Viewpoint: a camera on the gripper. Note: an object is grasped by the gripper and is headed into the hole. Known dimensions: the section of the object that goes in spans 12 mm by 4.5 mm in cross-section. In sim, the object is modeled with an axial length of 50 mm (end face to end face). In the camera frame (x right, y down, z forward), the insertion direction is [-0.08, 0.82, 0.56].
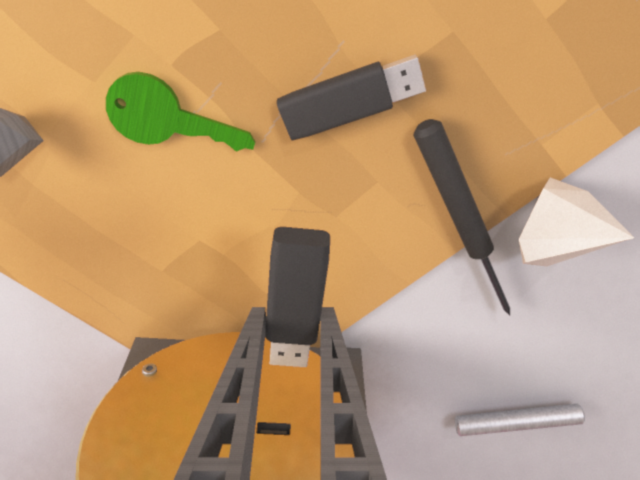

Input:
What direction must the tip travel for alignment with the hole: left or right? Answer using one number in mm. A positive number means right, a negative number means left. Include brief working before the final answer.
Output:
Tip at (288, 360), hole at (273, 428)
Gap along the axis ≈ 41.7 mm
Pushed straight in, it lands at (283, 439)
Its miss has a component of 10.3 px right
Scale that way ≈ 2.7 px/mm
Offset = 10.3 / 2.7 = 3.8 mm
Final answer: -3.8

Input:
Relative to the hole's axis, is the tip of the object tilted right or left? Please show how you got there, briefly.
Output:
Tip at (288, 360)
30 mm back along its center line: (296, 291)
If it were straight, that would be at (293, 289)
The difference has a component of 2.8 px right
At about 3.46 px/mm, that's 2.8 / 3.46 = 0.8 mm
Its back end leans asin(0.8 / 30) = 2° that way, so its tip points left
Final answer: Left

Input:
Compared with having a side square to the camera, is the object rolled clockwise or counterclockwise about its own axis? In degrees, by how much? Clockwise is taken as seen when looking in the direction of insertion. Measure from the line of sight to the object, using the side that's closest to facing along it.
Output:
2° counterclockwise

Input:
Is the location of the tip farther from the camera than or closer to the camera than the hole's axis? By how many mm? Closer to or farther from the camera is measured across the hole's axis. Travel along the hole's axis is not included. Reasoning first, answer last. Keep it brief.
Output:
Tip at (288, 360), hole at (273, 428)
Gap along the axis ≈ 41.7 mm
Pushed straight in, it lands at (283, 439)
Its miss has a component of 10.5 px closer to the camera
Scale that way ≈ 2.36 px/mm
Offset = 10.5 / 2.36 = 4.4 mm
Final answer: 4.4 mm closer

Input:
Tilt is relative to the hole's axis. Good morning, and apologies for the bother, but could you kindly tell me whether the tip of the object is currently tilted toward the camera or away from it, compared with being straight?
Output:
Away

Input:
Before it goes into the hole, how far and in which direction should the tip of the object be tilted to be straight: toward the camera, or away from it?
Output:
2° toward the camera

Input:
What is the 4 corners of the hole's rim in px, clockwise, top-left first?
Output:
(257, 421), (291, 423), (290, 435), (255, 433)

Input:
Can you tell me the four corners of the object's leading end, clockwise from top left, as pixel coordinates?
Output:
(270, 354), (307, 356), (306, 367), (269, 365)

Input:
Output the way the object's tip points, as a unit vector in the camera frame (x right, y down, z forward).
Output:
[-0.11, 0.81, 0.58]
